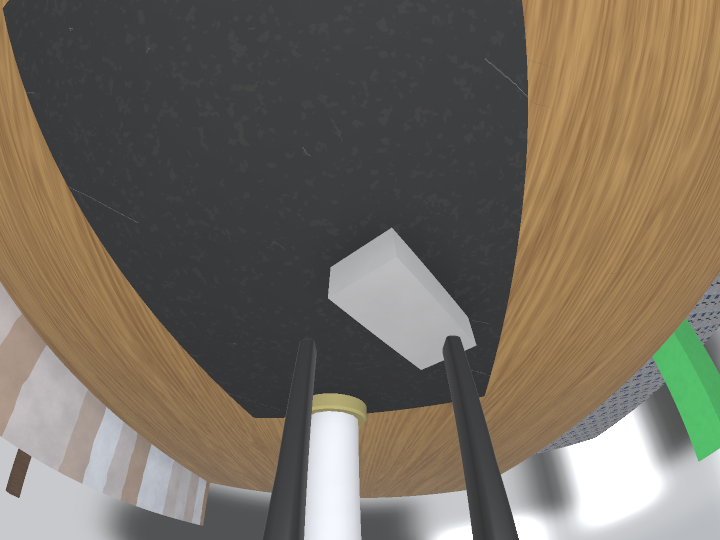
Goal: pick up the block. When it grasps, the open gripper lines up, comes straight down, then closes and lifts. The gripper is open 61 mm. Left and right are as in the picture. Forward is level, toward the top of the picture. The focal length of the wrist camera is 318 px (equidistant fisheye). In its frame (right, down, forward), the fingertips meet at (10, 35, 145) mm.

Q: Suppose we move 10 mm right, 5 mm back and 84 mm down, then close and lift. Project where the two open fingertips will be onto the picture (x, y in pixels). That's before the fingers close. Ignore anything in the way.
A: (341, 247) and (431, 246)

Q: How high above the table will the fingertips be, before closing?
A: 13 mm

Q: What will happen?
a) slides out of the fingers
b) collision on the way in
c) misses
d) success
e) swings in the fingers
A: a

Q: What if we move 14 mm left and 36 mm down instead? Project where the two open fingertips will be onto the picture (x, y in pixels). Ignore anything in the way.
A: (295, 291) and (407, 290)

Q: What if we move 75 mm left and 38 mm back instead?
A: (201, 377) and (297, 383)
